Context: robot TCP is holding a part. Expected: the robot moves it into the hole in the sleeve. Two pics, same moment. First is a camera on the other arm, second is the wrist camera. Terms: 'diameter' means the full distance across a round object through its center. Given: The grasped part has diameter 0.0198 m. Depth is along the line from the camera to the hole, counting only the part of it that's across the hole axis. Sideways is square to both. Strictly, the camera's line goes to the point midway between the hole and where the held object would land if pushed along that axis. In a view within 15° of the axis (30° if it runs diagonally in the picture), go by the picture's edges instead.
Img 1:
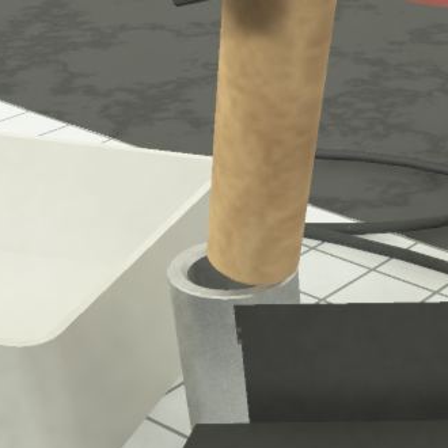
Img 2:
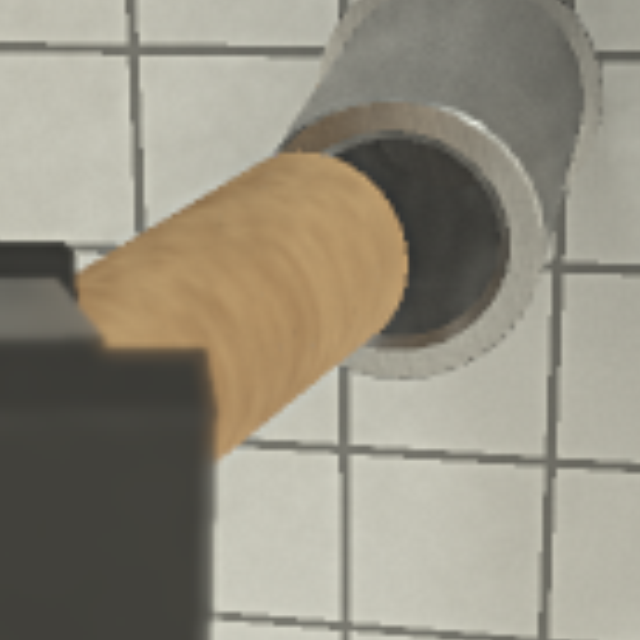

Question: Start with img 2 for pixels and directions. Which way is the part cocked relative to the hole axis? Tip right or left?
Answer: Right

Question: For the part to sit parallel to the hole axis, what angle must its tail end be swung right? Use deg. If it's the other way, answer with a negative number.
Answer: 13.4

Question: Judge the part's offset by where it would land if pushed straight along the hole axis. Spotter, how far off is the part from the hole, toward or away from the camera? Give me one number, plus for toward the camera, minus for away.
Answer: -2.4 mm

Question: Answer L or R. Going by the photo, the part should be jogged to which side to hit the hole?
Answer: R

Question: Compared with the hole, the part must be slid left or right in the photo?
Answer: Right
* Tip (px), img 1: [252, 262]
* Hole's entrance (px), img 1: [232, 266]
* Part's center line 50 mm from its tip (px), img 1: [275, 42]
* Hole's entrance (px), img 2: [392, 243]
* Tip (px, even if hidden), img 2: [318, 247]
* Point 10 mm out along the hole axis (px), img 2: [376, 278]
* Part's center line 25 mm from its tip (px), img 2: [199, 330]
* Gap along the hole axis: 3.1 mm
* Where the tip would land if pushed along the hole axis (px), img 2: [324, 236]
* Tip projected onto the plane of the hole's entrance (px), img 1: [253, 275]

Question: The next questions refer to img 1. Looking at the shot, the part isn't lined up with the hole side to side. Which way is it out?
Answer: Right

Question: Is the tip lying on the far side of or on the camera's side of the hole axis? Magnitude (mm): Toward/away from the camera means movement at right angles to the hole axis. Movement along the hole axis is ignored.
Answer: Camera's side, 5.0 mm

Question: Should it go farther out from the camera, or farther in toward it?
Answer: Farther out from the camera, 5.0 mm.
